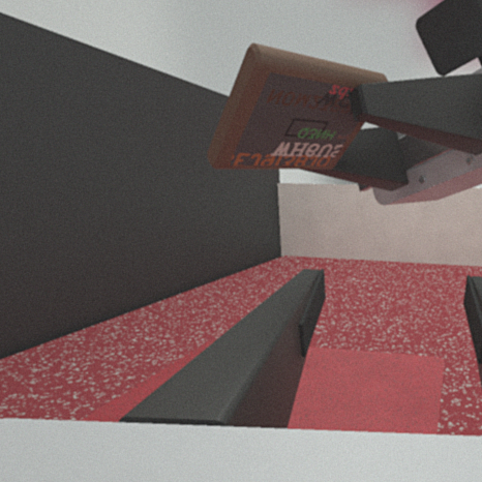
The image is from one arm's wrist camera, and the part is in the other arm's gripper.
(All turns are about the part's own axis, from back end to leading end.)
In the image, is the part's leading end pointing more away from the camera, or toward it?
Toward
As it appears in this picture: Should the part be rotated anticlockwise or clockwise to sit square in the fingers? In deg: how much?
21° clockwise
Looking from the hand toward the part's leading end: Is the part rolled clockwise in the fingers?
Yes
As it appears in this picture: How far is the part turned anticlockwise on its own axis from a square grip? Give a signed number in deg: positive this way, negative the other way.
+21
